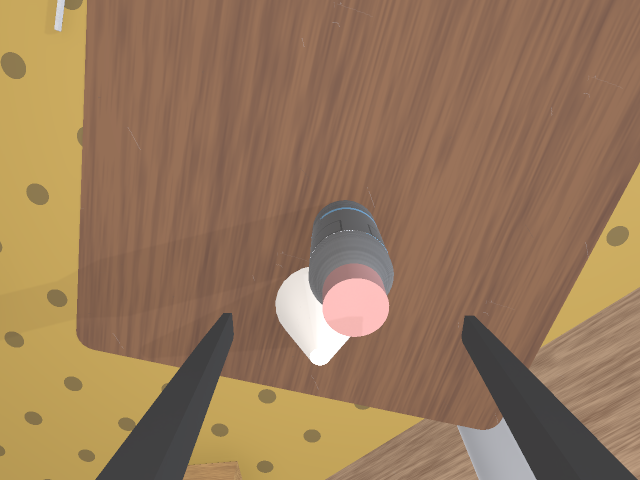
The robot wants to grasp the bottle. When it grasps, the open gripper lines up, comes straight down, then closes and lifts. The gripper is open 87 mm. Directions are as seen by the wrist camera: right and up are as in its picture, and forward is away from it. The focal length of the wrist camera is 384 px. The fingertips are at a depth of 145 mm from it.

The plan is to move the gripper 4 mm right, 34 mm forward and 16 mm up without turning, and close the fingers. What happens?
It's held firmly, and lifts cleanly.

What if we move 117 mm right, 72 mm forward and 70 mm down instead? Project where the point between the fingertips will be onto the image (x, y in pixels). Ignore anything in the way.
[545, 420]

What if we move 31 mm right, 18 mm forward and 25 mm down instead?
[417, 375]

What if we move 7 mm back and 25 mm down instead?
[349, 399]

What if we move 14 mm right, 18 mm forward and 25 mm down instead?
[377, 375]
